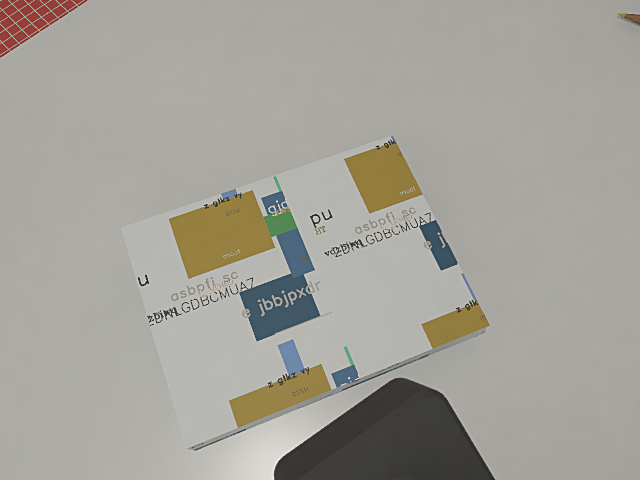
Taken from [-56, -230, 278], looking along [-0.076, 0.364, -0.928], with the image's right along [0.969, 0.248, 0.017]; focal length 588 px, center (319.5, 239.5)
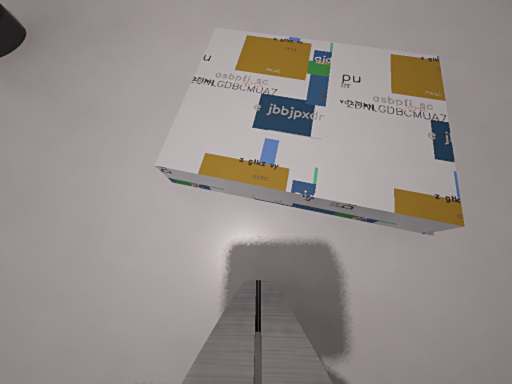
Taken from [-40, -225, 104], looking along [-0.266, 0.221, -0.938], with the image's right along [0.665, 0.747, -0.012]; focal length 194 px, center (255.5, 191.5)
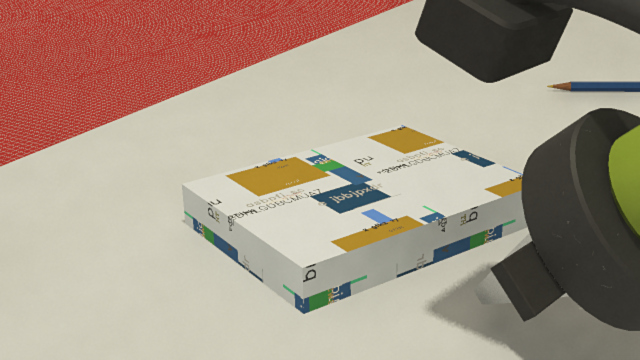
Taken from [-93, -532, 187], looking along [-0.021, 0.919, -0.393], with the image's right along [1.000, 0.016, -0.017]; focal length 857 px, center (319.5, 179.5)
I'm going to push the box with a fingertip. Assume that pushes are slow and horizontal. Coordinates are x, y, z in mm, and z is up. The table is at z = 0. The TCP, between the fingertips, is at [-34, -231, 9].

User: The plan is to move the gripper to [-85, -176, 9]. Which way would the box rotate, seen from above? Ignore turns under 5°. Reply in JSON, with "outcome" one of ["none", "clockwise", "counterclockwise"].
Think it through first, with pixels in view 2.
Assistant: The push goes from [258, 284] to [269, 142].
In view 2, it goes mostly up.
The center of mass is at [307, 118].
The push's line passes left of the center of mass.
Pushing up, left of the center of mass, turns it clockwise.
Answer: {"outcome": "clockwise"}

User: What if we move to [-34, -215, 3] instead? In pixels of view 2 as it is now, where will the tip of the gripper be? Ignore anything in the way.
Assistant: [282, 259]
